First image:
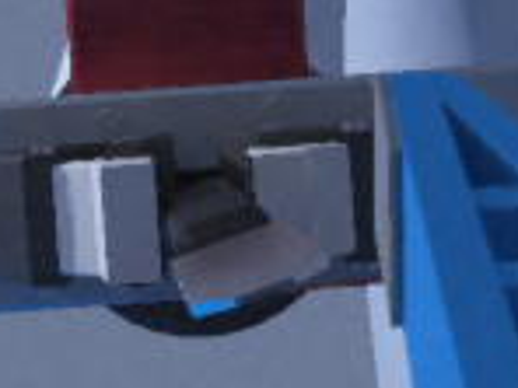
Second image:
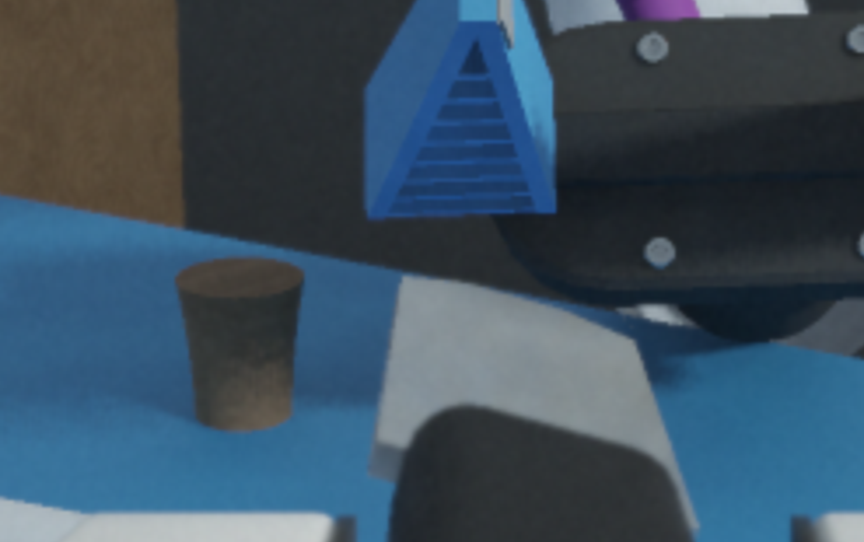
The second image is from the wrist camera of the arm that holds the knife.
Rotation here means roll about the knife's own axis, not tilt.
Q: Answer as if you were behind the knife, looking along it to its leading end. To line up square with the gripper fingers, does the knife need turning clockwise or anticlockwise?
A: anticlockwise
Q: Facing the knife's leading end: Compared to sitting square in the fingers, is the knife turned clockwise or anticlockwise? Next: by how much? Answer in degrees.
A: anticlockwise, 16°
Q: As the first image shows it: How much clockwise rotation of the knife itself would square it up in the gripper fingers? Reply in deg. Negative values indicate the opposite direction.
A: 16
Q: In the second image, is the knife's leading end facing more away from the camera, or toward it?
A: away
